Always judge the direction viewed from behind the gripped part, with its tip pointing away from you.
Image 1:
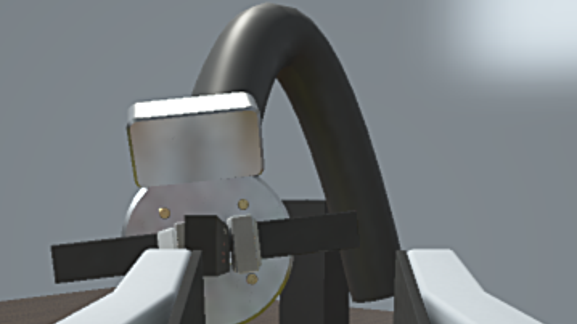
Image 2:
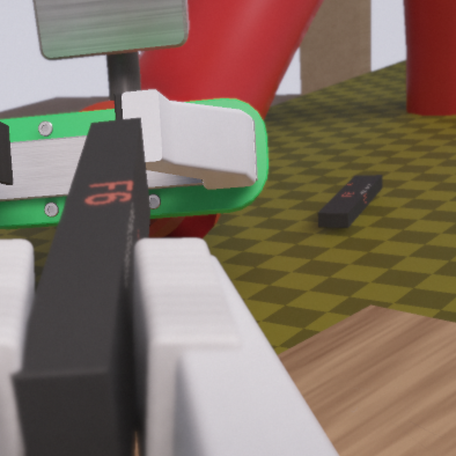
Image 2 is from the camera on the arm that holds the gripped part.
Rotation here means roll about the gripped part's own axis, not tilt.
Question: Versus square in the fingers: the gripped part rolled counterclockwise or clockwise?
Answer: counterclockwise
